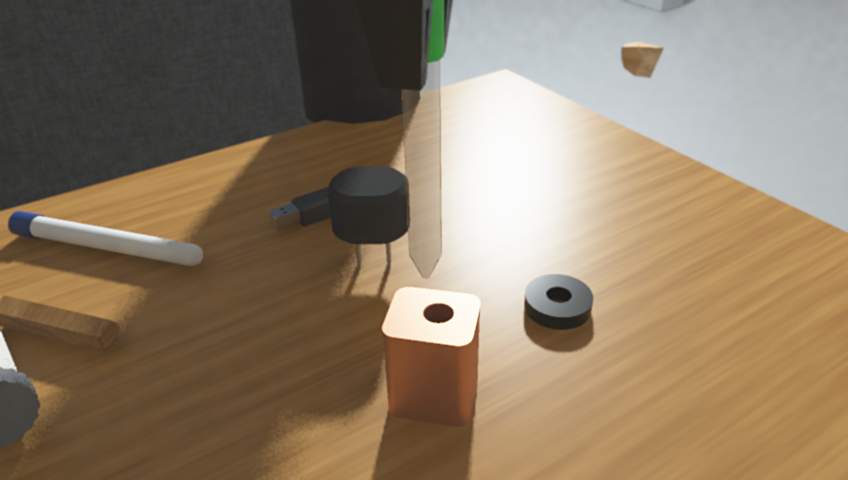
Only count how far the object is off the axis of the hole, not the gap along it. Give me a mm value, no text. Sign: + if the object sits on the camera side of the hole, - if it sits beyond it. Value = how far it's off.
15

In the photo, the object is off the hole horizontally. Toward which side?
The left side

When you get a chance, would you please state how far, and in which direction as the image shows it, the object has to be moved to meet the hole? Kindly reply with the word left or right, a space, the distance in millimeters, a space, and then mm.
right 3 mm

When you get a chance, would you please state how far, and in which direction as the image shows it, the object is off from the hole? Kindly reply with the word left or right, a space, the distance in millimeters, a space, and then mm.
left 3 mm
